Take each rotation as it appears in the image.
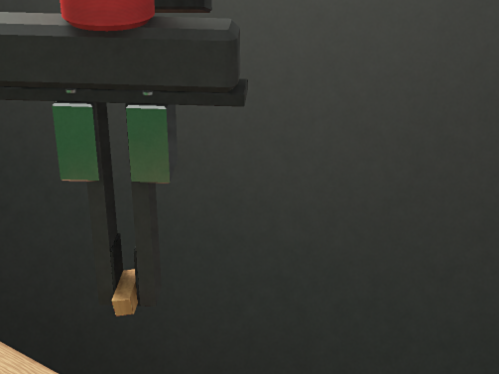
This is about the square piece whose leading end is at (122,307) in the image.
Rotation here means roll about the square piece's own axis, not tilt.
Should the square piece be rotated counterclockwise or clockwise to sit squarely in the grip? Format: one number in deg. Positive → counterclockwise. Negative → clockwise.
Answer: -10

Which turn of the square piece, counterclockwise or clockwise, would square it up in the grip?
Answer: clockwise
